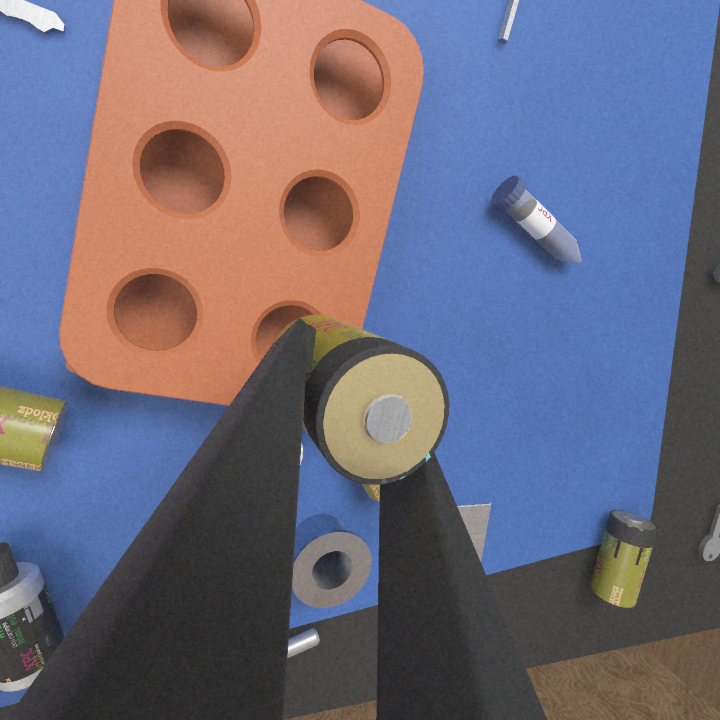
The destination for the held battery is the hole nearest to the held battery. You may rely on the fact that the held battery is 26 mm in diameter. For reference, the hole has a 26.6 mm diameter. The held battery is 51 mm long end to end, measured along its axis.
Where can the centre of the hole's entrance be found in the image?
(291, 340)

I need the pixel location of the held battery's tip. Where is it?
(315, 361)

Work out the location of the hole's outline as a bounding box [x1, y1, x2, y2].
[256, 305, 325, 374]

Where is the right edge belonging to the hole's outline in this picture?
(325, 338)

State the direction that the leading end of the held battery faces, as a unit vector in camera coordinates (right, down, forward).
[-0.34, -0.20, 0.92]

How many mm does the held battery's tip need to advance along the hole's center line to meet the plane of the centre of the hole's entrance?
53 mm

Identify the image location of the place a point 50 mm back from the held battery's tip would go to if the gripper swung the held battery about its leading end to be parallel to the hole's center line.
(386, 418)

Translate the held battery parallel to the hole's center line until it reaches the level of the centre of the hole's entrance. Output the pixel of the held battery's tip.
(279, 333)

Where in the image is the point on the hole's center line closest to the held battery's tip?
(331, 371)

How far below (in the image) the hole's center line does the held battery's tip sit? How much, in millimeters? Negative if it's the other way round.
-3

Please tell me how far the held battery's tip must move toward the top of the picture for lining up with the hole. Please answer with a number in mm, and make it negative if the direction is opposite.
-3

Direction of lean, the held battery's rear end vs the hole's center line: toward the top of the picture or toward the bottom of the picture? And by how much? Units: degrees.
0°
